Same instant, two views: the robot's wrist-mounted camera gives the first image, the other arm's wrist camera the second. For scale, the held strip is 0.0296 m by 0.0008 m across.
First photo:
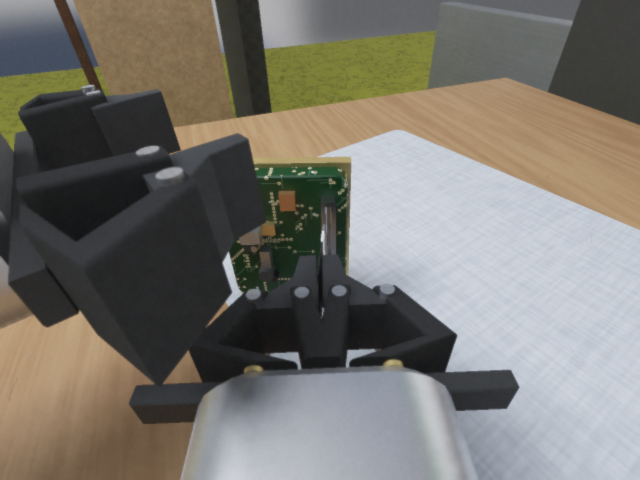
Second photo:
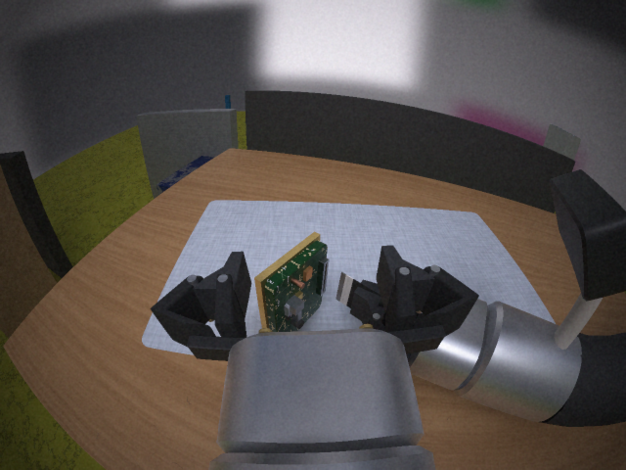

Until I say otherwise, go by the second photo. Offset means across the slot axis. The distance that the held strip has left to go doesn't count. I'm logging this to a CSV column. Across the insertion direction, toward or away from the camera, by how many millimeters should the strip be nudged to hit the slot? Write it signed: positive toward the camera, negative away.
-2.3
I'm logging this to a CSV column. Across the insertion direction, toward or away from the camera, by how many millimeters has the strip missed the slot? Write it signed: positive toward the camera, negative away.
2.3
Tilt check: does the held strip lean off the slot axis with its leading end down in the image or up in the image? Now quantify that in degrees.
up, 4 degrees
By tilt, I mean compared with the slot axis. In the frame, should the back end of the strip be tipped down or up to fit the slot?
up
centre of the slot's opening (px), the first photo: [328, 235]
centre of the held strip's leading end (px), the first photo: [324, 252]
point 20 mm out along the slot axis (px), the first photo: [328, 266]
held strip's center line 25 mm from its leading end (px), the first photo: [319, 298]
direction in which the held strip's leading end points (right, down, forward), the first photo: [0.09, -0.66, 0.75]
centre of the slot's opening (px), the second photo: [324, 278]
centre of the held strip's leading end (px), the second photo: [338, 286]
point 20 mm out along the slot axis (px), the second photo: [347, 290]
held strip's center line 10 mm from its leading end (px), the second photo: [349, 293]
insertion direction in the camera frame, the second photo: [-0.81, -0.39, 0.45]
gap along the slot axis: 13.1 mm
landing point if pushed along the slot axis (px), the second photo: [323, 278]
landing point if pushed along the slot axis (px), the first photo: [325, 232]
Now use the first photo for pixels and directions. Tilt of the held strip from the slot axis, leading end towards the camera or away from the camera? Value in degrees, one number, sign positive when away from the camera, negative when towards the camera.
-2
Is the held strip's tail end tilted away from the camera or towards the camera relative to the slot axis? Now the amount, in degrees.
away, 2 degrees
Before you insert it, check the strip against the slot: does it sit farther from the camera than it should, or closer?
Closer
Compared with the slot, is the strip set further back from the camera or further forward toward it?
Further forward
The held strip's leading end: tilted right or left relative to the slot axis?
right
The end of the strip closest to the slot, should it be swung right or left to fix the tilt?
It should be swung left.
